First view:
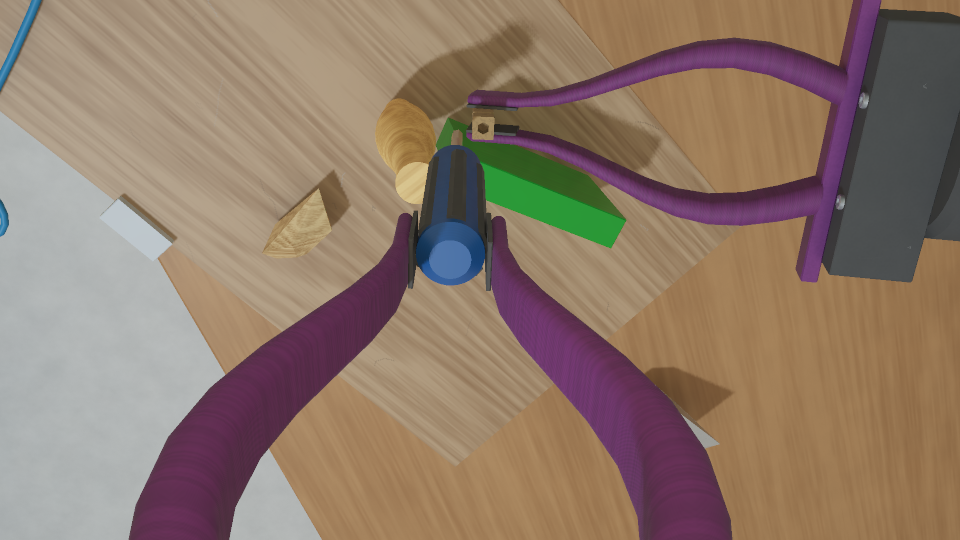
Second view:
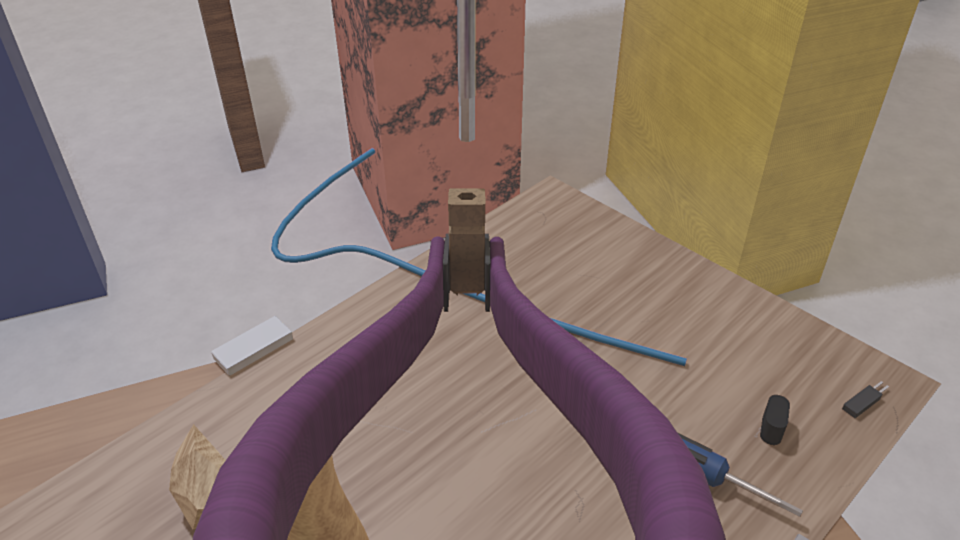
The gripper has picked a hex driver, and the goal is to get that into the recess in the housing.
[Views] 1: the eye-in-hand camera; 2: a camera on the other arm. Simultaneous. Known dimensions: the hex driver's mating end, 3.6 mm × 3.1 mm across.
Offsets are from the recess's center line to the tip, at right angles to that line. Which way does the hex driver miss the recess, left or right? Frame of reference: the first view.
left
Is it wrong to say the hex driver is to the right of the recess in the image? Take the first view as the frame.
Yes
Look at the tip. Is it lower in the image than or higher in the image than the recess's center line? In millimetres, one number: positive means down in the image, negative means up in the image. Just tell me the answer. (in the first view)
0
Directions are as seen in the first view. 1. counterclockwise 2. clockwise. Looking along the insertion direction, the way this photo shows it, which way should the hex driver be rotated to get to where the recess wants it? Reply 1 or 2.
1
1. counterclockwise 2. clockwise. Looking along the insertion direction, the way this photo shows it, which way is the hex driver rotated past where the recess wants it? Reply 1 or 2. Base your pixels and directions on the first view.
2
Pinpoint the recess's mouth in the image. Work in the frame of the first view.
(483, 128)
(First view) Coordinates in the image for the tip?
(457, 134)
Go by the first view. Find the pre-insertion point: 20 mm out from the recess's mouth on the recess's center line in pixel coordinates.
(484, 144)
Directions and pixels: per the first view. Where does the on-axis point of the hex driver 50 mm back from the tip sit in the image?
(454, 182)
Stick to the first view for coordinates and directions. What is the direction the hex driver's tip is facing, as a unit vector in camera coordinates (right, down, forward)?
[-0.01, -0.41, 0.91]
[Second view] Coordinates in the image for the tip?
(467, 139)
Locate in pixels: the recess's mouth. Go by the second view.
(466, 196)
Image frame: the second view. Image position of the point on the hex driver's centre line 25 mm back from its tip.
(466, 24)
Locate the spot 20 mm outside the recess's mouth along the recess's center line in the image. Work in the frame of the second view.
(466, 107)
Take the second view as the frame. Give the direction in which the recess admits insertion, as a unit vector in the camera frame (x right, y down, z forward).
[0.00, 0.85, 0.53]
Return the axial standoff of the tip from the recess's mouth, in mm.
9 mm
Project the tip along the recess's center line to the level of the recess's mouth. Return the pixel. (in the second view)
(467, 178)
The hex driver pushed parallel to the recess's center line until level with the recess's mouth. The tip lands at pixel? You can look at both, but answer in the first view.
(457, 127)
